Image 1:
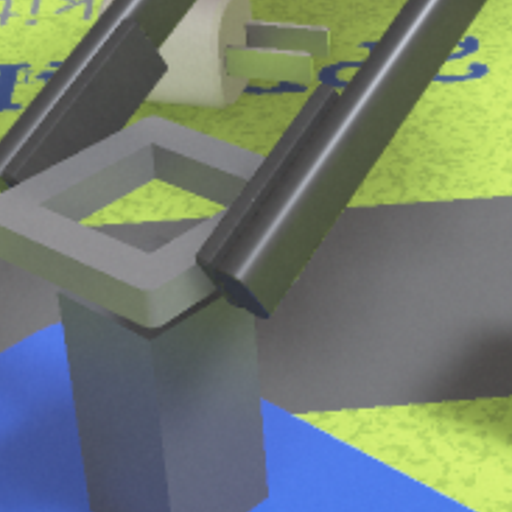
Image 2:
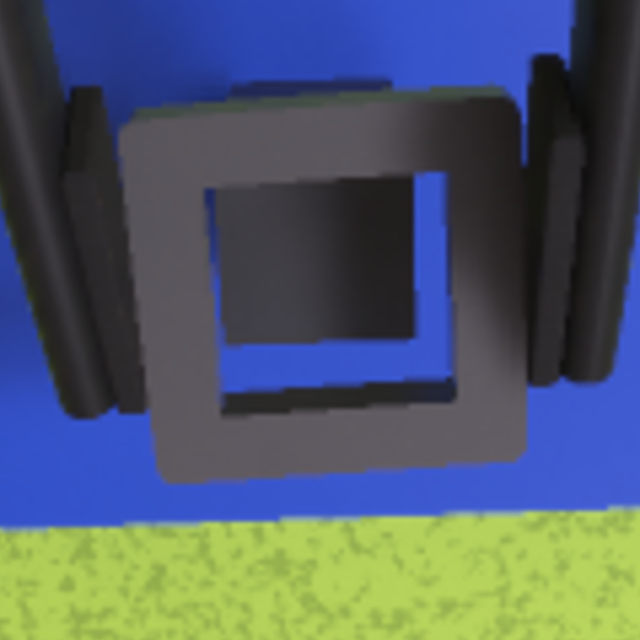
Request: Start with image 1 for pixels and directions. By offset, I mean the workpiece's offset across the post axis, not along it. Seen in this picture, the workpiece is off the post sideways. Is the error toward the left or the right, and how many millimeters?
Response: Toward the right, 0.8 mm

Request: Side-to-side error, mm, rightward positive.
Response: 0.8 mm

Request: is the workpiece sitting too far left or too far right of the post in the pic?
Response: too far right

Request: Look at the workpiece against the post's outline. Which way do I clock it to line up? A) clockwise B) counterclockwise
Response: A
